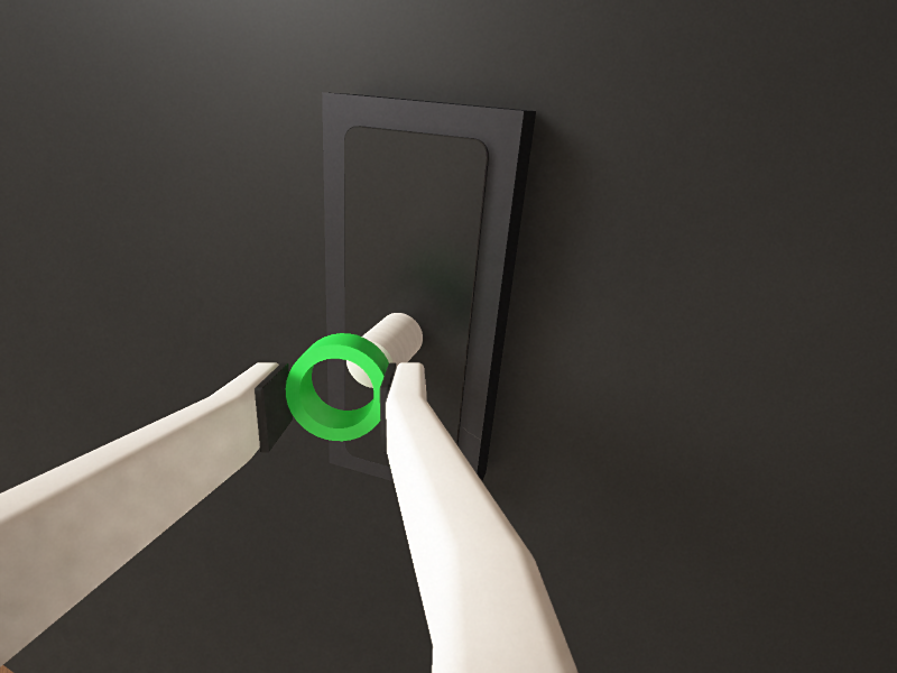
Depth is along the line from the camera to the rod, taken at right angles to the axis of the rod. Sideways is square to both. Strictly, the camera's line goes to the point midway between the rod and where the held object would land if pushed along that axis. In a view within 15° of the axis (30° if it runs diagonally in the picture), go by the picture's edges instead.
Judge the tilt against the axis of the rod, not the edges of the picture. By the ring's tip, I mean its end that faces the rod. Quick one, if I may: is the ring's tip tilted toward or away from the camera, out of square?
Away

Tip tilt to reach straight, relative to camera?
19° toward the camera.

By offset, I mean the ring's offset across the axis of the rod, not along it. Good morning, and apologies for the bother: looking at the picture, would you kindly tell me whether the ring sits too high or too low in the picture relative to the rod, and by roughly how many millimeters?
Too high, by 1.9 mm

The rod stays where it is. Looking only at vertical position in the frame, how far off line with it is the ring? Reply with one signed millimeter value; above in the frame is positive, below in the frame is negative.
+1.9 mm

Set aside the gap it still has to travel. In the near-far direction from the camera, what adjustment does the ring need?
Move it nearer the camera.

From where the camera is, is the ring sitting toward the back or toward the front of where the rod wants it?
back
